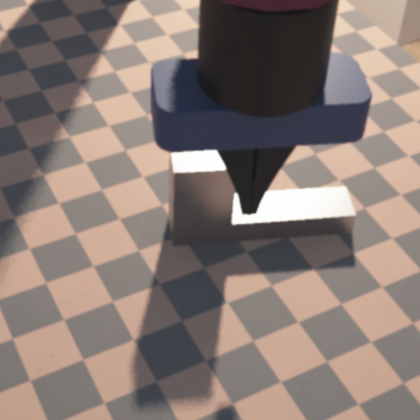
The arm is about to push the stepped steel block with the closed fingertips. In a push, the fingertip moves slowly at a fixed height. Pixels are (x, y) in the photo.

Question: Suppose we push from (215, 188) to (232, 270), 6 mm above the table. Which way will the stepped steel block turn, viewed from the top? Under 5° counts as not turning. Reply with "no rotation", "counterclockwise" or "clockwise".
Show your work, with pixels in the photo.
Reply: In the photo, it goes mostly down.
The center of mass is at (233, 201). Projected to the push's height, it's at (232, 220).
The push's line passes left of the center of mass.
Pushing down, left of the center of mass, turns it counterclockwise.
Answer: counterclockwise
